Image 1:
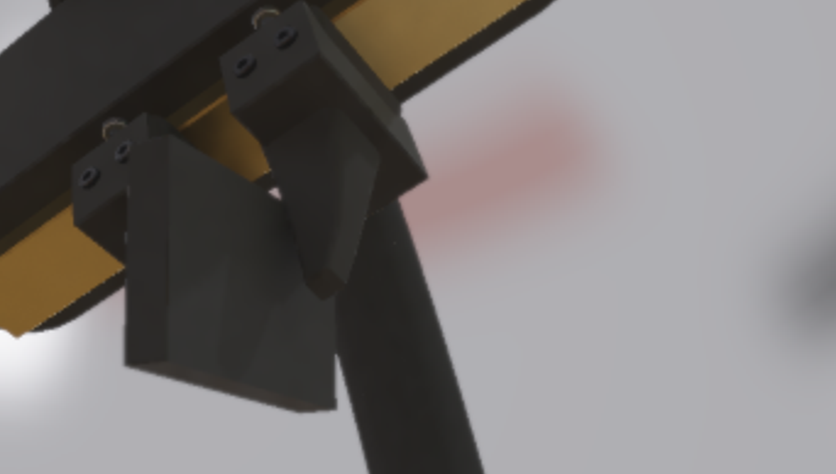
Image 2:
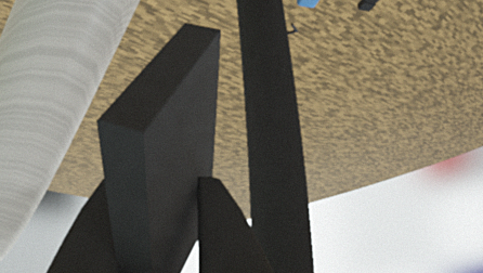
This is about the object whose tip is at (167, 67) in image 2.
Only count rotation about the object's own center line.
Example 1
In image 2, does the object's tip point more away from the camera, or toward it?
Toward

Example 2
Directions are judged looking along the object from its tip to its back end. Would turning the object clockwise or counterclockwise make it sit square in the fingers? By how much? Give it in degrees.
Counterclockwise, 23 degrees
